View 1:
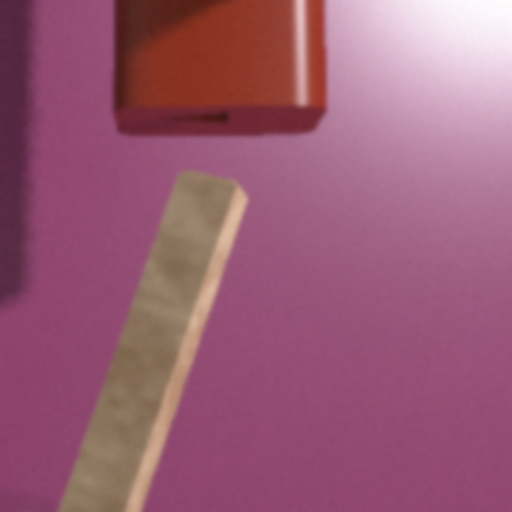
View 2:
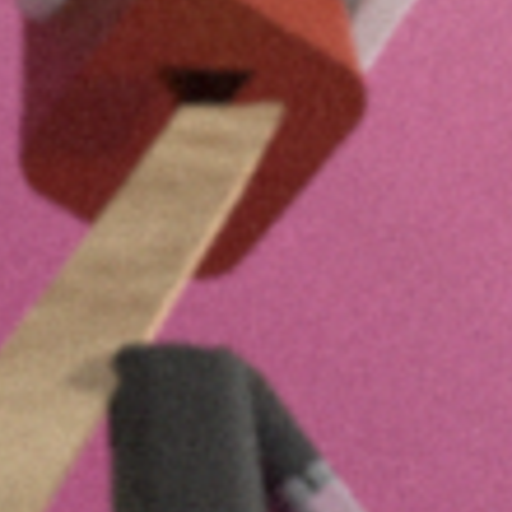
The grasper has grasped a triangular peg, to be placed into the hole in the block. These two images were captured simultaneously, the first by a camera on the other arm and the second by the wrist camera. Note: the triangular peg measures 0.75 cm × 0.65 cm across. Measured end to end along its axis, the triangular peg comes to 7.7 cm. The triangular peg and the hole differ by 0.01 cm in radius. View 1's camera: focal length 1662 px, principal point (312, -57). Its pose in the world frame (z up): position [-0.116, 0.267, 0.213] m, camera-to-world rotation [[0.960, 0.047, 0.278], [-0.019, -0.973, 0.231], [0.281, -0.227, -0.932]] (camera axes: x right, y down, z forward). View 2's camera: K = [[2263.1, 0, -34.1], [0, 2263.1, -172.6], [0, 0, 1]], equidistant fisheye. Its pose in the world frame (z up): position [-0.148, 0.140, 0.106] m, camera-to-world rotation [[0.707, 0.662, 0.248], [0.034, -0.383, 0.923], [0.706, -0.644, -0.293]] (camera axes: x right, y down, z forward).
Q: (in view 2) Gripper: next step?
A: Tilt the triangular peg's back end 14 deg right and 14 deg away from the camera, pivoting on its leading end. Turn it 11 deg clockwise, as seen from its back end. Move the triangular peg 2.2 mm left. Then slide it straight in.
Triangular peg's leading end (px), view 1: (222, 180)
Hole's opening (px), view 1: (204, 118)
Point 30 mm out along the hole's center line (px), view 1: (206, 442)
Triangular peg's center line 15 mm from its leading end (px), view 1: (169, 335)
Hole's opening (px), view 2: (202, 94)
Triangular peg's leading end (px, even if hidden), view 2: (237, 132)
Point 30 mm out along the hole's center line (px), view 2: (231, 324)
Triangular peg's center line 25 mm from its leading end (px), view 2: (160, 251)
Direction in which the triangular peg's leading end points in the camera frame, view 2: [0.30, -0.17, 0.94]
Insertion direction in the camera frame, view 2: [0.03, -0.38, 0.92]
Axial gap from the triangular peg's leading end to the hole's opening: 6.2 mm
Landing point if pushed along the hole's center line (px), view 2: (230, 91)
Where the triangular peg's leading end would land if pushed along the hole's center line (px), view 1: (222, 115)
